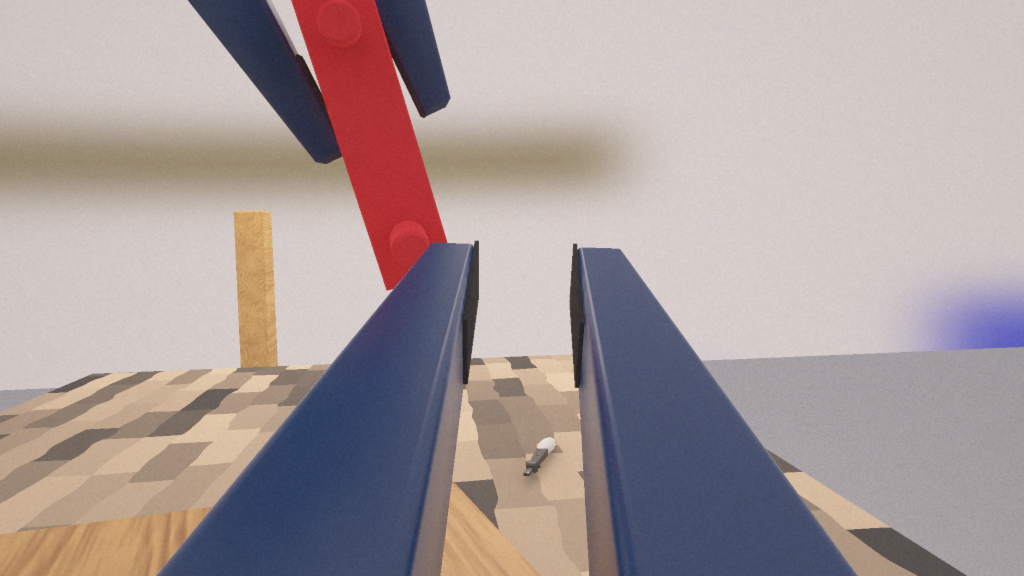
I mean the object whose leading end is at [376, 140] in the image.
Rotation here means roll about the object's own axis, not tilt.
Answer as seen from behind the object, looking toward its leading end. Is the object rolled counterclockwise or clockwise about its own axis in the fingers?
counterclockwise
